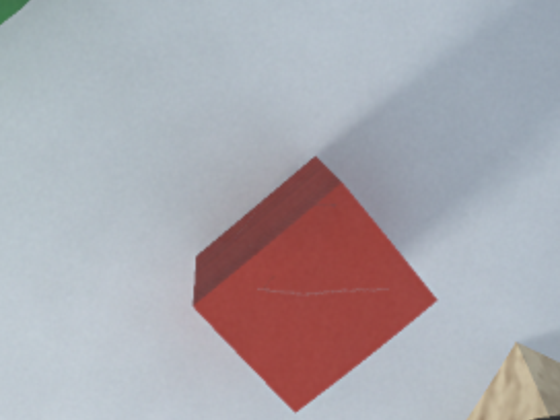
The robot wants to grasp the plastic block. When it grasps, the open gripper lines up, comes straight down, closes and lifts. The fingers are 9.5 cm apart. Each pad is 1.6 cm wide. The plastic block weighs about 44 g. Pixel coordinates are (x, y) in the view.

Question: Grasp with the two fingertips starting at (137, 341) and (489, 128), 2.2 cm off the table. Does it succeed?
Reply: Yes.
